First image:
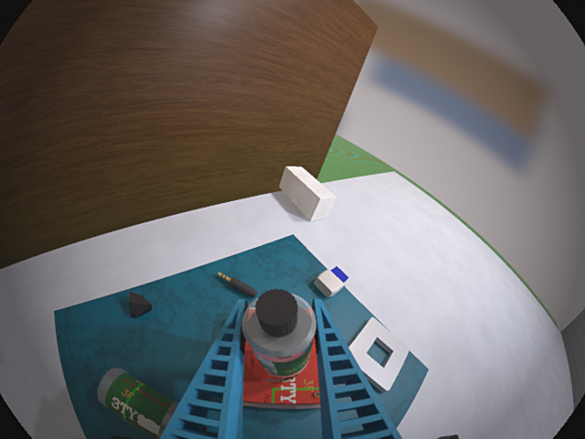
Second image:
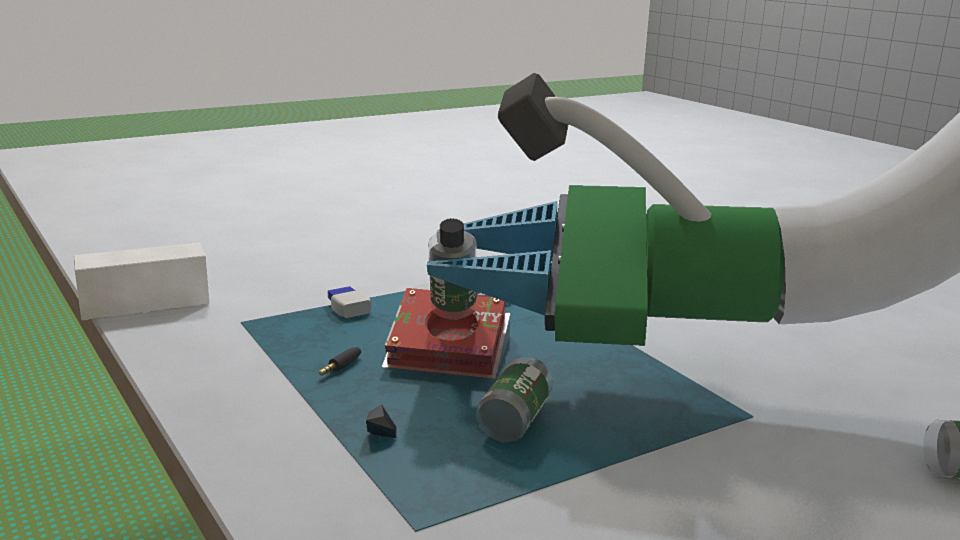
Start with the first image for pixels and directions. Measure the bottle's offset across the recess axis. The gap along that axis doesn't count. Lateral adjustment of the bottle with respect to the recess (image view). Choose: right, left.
Left
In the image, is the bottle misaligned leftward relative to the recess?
No
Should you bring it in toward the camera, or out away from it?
Out away from it
